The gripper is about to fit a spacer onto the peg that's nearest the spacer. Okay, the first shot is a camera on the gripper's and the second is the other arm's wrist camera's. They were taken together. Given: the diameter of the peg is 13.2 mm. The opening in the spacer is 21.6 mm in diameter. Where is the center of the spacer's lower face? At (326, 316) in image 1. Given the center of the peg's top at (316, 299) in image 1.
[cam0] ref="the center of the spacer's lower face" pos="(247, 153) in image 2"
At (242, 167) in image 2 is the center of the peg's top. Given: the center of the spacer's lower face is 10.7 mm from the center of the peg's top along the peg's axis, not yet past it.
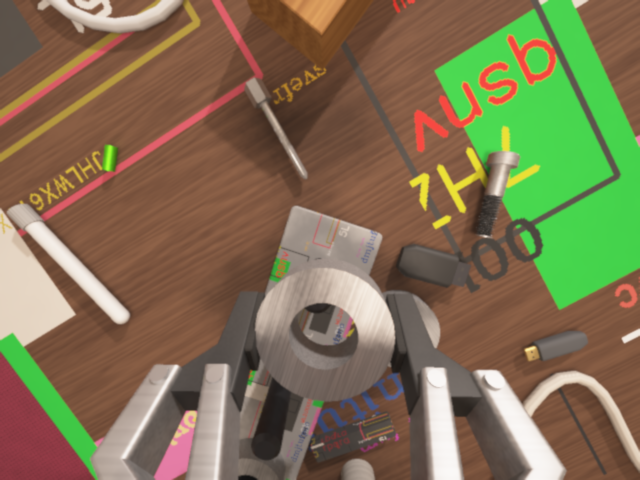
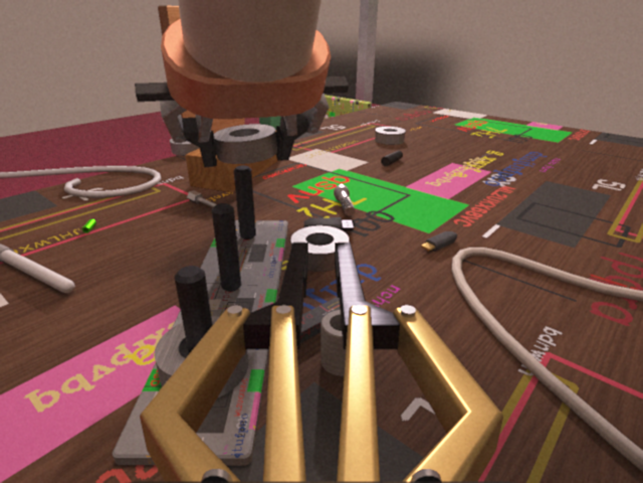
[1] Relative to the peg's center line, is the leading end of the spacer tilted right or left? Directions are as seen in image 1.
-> Right

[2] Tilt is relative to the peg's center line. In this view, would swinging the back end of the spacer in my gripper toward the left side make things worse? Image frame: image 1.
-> Yes

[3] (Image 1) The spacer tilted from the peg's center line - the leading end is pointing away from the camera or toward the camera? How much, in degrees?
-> 0°

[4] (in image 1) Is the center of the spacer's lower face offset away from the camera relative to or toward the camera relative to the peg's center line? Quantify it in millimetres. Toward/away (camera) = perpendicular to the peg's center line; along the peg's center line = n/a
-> 2.7 mm away

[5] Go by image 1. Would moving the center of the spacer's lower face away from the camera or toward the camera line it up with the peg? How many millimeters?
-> 2.7 mm toward
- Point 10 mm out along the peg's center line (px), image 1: (315, 308)
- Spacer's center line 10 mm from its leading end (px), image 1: (324, 328)
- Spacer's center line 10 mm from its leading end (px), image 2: (245, 140)
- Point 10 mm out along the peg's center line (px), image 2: (241, 154)
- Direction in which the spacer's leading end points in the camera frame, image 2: [0.06, 0.87, 0.50]
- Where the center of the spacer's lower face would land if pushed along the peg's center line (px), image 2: (248, 168)
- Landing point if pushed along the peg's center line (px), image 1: (326, 306)

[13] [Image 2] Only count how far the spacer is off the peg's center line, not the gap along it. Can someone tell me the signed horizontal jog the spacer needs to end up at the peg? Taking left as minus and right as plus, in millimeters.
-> -4.6 mm
